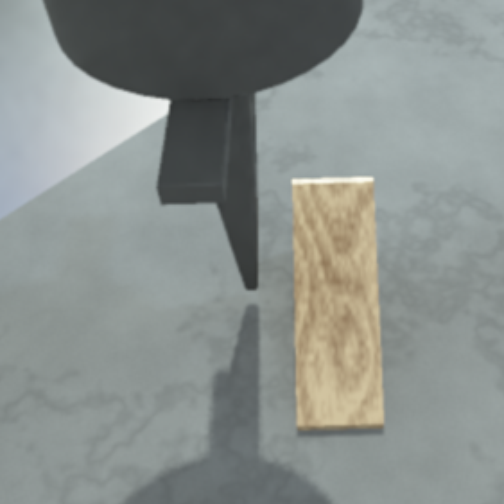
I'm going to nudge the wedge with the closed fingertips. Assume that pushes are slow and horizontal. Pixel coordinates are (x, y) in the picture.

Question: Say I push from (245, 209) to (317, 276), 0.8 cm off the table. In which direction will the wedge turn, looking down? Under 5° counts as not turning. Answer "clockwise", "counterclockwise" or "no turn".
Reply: clockwise
